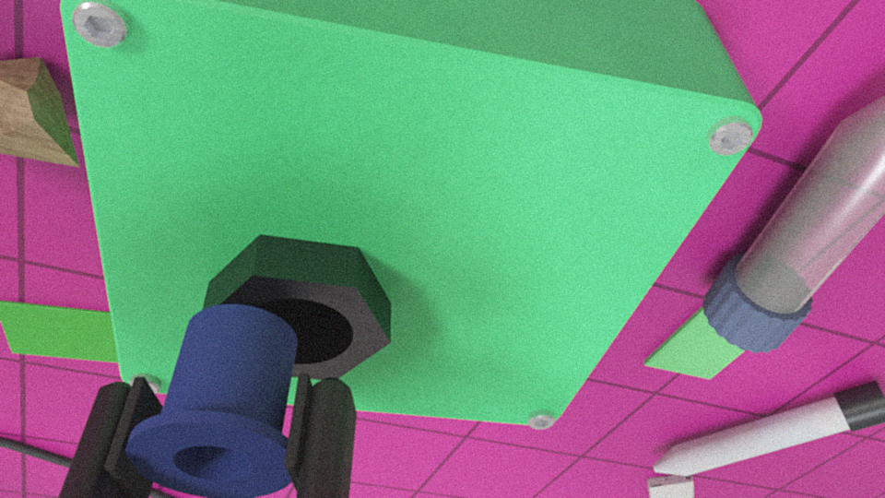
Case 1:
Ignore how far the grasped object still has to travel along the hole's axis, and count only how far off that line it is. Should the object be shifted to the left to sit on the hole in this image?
No
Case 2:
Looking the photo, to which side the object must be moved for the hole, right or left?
Right
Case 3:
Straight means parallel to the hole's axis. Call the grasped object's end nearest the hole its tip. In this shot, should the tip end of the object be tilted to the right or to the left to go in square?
It should be tilted to the left.
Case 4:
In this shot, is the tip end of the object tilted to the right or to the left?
It's tilted to the right.
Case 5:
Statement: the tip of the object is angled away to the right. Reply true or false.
true
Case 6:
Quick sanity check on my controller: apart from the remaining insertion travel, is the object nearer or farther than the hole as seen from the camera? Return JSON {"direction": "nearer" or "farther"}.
{"direction": "nearer"}
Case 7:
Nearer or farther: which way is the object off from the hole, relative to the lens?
Nearer
